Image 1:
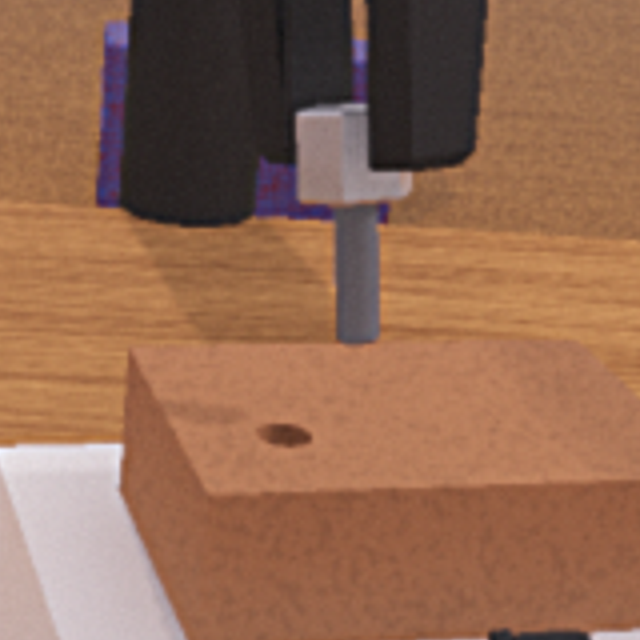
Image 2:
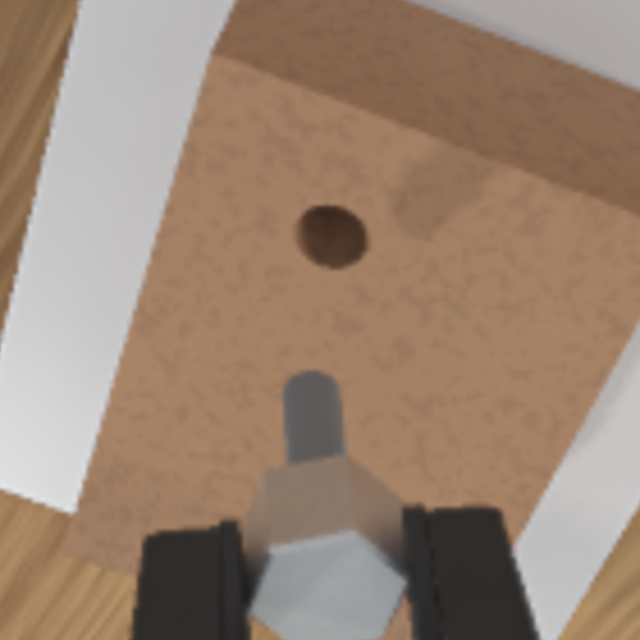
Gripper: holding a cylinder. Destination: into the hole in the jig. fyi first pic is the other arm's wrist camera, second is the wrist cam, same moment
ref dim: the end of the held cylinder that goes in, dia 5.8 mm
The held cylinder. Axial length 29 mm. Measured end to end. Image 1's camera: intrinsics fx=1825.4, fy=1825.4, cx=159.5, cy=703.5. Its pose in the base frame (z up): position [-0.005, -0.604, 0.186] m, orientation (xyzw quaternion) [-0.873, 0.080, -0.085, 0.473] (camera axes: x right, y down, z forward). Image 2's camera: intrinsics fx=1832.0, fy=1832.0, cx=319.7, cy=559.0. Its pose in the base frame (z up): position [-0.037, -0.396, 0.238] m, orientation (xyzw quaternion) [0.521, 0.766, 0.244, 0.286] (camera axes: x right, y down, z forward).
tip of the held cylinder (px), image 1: (358, 342)
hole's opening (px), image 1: (284, 435)
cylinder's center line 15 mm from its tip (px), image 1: (356, 225)
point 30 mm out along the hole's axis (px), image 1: (311, 211)
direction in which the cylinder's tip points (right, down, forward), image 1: [0.06, 0.93, 0.36]
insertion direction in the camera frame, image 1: [-0.07, 0.84, 0.54]
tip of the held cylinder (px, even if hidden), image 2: (311, 390)
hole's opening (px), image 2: (331, 237)
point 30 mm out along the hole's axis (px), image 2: (269, 425)
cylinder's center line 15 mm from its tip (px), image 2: (319, 489)
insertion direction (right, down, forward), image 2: [0.18, -0.67, 0.72]
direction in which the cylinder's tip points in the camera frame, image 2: [-0.05, -0.67, 0.74]
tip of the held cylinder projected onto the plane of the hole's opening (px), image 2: (332, 322)
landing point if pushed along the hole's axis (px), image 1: (347, 423)
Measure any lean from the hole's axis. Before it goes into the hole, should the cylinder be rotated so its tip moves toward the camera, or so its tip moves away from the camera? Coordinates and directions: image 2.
It should be rotated so its tip moves toward the camera.
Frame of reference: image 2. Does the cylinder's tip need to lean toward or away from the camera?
It needs to lean toward the camera.
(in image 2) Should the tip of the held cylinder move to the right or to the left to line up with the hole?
left
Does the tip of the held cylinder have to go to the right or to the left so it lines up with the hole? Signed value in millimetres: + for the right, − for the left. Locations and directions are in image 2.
-2.7
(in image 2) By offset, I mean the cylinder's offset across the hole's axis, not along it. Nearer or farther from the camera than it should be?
farther
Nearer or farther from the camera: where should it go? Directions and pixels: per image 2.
nearer
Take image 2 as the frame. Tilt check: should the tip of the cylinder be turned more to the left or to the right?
right
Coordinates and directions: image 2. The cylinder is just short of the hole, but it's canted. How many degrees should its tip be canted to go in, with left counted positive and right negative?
-13°
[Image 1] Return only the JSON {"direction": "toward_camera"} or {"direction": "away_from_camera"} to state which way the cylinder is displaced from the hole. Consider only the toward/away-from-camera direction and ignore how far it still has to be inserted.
{"direction": "away_from_camera"}
